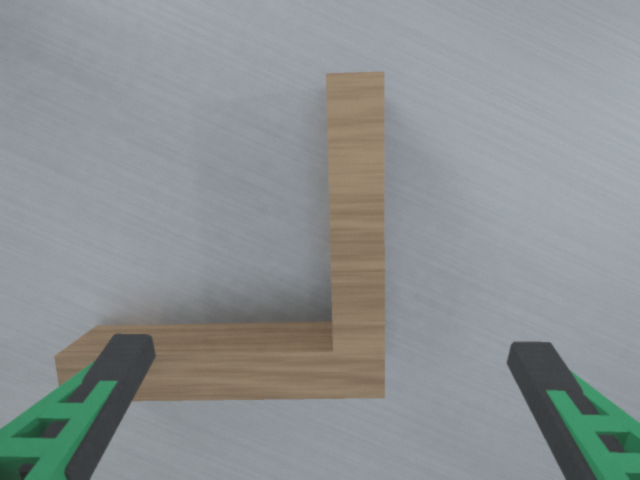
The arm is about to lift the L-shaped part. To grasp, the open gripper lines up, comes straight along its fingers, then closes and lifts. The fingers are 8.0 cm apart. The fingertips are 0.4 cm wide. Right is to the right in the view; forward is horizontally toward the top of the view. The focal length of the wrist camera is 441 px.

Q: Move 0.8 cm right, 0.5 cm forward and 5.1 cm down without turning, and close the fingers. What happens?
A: It's held firmly, and lifts cleanly.

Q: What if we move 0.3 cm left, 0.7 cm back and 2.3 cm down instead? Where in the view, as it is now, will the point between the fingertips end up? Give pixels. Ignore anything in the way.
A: [318, 334]

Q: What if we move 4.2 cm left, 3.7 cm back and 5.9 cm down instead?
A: [219, 370]

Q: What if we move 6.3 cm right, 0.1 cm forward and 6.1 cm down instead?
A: [506, 275]

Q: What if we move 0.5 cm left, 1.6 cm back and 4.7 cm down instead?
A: [314, 331]
